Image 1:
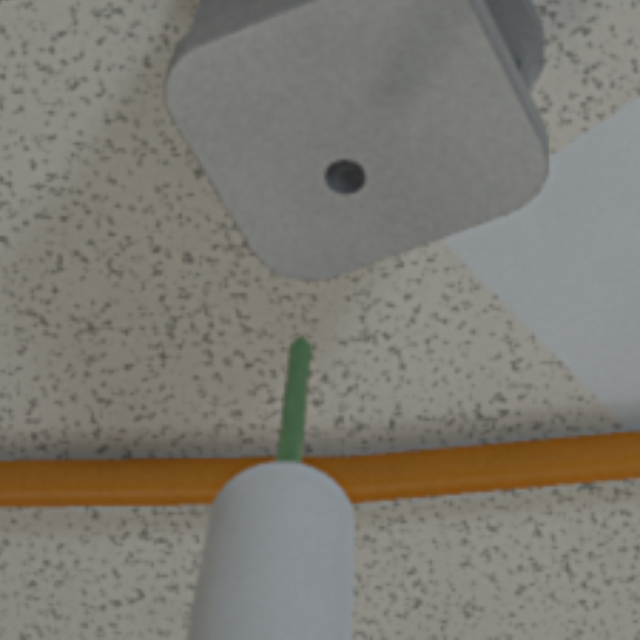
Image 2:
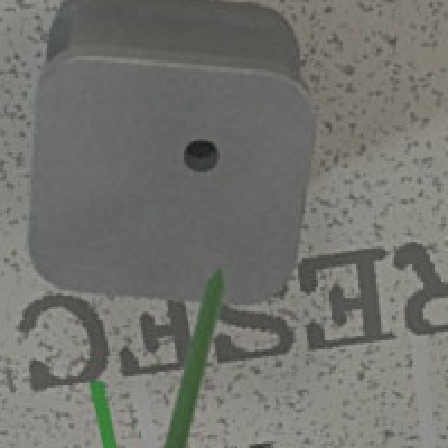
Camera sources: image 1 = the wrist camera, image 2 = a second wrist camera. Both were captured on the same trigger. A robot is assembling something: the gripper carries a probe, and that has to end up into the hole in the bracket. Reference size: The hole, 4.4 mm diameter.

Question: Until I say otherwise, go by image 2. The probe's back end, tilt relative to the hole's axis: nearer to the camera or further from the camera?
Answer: Further

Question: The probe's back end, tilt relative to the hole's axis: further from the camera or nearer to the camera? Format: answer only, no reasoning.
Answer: Further

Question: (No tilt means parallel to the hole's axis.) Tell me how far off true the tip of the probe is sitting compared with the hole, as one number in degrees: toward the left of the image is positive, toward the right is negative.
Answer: -11°

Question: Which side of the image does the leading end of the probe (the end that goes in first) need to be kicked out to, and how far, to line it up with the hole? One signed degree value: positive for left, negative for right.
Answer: 11°

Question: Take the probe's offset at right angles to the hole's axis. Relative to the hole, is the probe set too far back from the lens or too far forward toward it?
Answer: Too far back from the lens, 1.5 mm.
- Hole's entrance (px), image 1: [345, 177]
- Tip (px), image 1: [301, 336]
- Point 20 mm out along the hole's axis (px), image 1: [329, 290]
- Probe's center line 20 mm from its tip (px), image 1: [291, 433]
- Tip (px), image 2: [219, 269]
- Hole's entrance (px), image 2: [201, 156]
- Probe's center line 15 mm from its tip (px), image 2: [196, 362]
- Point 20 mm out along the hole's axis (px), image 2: [205, 225]
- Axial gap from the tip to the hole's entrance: 27.8 mm
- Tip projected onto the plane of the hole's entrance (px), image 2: [212, 166]
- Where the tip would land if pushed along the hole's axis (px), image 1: [327, 172]

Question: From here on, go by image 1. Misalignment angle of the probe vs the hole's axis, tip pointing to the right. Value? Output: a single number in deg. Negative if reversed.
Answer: -1
